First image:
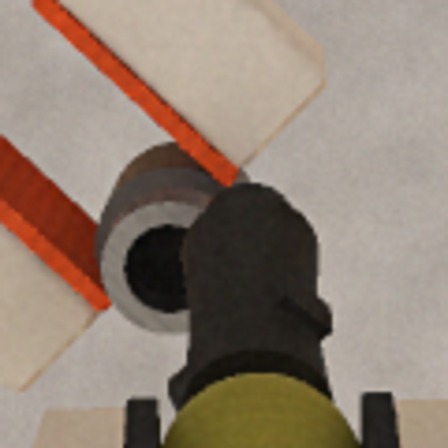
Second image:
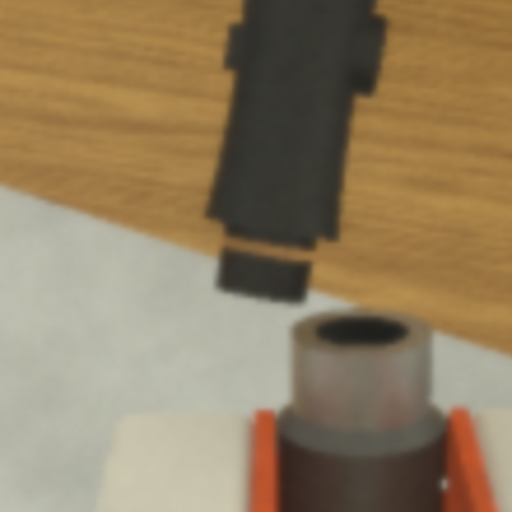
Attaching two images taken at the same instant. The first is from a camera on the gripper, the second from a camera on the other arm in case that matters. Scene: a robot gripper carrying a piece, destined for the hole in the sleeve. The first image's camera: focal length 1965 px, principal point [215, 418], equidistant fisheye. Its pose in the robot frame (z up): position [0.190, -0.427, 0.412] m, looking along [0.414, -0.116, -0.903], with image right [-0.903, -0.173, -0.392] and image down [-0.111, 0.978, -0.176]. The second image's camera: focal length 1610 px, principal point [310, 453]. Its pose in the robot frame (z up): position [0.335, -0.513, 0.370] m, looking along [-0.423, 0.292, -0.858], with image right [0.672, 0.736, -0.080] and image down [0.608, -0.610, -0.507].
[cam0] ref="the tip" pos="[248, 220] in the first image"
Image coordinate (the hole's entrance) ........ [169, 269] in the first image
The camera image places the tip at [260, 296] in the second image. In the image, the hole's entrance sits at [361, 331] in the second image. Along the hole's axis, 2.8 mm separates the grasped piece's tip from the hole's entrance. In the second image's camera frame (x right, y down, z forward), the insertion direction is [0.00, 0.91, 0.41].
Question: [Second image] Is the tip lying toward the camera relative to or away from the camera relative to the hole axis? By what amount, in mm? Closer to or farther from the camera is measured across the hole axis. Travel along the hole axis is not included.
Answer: away, 1.5 mm

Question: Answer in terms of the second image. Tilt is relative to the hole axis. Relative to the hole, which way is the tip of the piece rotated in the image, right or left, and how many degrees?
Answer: Left, 10 degrees

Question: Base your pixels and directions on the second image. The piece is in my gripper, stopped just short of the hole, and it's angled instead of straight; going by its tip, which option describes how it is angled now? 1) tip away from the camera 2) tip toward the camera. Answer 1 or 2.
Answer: 2

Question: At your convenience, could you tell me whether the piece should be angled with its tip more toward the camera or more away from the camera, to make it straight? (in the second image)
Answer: Away

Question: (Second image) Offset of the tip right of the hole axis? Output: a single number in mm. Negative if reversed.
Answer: -9.1

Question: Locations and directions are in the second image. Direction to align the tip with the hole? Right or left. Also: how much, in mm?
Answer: right, 9.1 mm
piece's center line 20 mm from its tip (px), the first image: [254, 343]
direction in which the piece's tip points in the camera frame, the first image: [-0.01, -0.59, 0.81]
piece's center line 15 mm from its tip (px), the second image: [288, 127]
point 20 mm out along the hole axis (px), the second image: [363, 107]
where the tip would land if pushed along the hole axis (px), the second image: [260, 326]
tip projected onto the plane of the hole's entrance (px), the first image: [249, 213]
